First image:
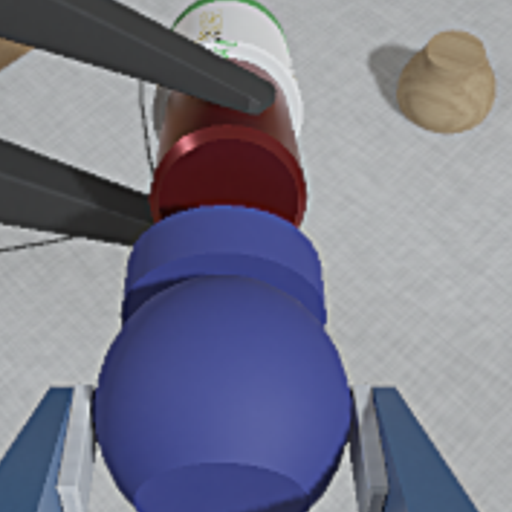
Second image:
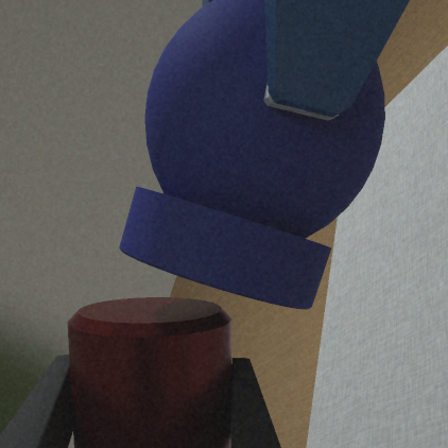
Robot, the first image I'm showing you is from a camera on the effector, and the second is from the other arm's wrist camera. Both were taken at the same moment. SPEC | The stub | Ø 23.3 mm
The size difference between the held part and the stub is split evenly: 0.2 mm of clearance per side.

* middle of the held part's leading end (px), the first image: [224, 275]
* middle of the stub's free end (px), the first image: [228, 204]
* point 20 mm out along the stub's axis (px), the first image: [229, 275]
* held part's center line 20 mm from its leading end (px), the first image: [222, 390]
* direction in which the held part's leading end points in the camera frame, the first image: [0.01, -0.73, 0.68]
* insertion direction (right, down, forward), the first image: [0.00, -0.50, 0.87]
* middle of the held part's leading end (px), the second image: [215, 277]
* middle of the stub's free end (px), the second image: [150, 308]
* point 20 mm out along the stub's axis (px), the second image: [146, 165]
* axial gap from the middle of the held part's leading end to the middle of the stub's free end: 4.3 mm
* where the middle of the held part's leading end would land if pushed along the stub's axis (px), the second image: [216, 307]
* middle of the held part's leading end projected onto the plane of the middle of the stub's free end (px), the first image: [224, 260]

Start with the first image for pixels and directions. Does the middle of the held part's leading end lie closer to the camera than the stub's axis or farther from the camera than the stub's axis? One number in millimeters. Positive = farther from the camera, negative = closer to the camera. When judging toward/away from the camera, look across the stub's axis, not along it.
9.4

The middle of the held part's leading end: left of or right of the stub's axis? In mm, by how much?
0.7 mm left

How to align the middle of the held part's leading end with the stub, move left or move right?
right

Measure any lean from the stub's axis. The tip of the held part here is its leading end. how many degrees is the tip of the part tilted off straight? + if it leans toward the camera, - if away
+17°
